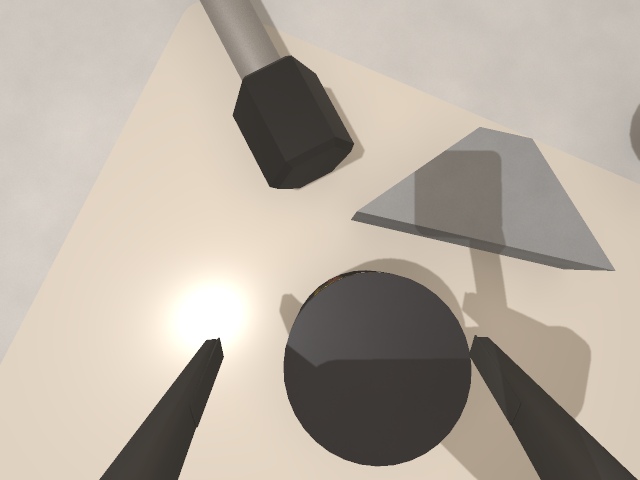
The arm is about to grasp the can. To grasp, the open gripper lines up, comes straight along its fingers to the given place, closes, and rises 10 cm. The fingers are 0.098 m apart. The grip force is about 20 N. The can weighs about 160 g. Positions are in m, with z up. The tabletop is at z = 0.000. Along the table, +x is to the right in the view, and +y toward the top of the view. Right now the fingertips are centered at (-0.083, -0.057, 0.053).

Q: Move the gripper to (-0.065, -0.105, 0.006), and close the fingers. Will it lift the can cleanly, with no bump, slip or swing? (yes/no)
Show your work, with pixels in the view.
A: Open fingertips: (282, 411) and (463, 410)
Their height above the table: 0.006 m
Way in: clear.
The fingers overlap it by 0.027 m from their tips.
They meet a corner or a slope.
That's too steep for friction to hold.
Answer: no

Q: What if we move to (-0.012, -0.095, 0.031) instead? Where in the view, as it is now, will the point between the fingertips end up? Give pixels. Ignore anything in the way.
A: (497, 417)

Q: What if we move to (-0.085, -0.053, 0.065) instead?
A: (343, 343)

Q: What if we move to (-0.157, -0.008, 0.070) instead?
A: (138, 215)

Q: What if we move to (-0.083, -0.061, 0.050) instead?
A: (346, 352)

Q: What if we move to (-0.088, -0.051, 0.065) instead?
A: (337, 338)

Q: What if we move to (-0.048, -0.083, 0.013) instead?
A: (408, 373)

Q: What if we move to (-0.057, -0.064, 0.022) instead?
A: (394, 341)

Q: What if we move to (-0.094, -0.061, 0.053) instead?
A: (318, 357)
